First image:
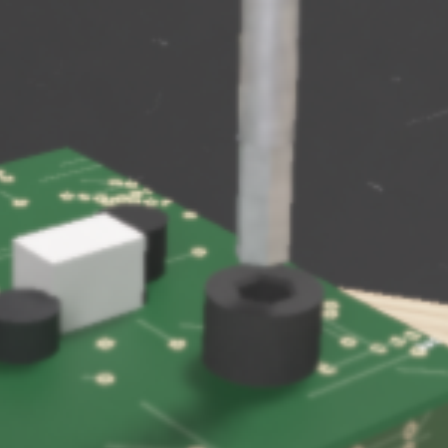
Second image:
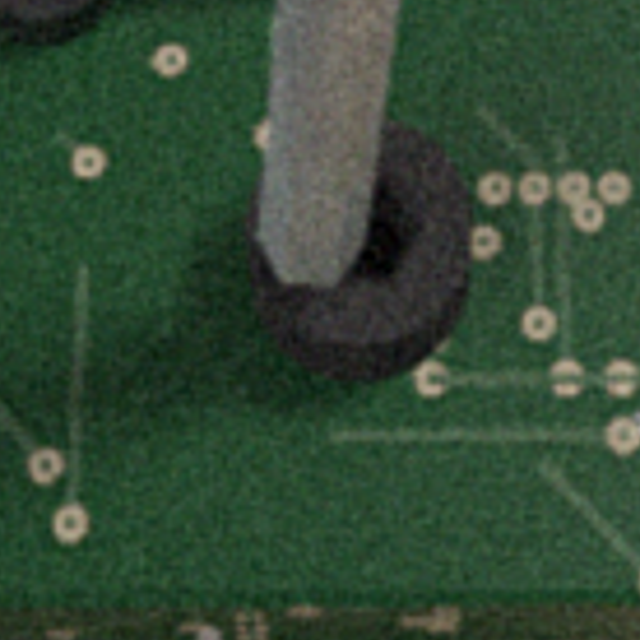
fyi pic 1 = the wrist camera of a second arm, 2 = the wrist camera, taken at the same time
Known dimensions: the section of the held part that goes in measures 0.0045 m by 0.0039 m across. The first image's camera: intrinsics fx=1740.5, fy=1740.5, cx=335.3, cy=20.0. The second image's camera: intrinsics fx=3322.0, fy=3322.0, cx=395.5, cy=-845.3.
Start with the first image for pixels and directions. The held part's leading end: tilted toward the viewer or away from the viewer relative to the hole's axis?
Toward

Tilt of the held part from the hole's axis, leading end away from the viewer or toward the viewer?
Toward

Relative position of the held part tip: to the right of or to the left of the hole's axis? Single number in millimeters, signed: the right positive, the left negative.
-0.4

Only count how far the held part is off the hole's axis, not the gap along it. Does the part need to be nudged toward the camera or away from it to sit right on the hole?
Away from it

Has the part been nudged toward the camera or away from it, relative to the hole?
Toward it

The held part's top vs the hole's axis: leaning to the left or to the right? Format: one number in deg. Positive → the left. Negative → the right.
1.5
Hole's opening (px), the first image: (264, 288)
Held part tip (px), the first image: (262, 260)
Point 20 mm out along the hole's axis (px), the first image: (278, 59)
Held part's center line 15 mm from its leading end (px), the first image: (268, 78)
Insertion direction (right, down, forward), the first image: [-0.07, 0.95, 0.29]
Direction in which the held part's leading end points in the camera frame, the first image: [-0.04, 0.98, 0.18]
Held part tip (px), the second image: (310, 241)
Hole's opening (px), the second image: (360, 227)
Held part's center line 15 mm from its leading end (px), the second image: (327, 90)
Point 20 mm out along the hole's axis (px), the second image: (358, 73)
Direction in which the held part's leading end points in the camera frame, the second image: [-0.06, 0.64, 0.76]
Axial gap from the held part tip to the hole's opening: 3.8 mm
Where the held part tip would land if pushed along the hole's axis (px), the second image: (312, 267)
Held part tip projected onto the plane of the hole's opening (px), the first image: (259, 302)
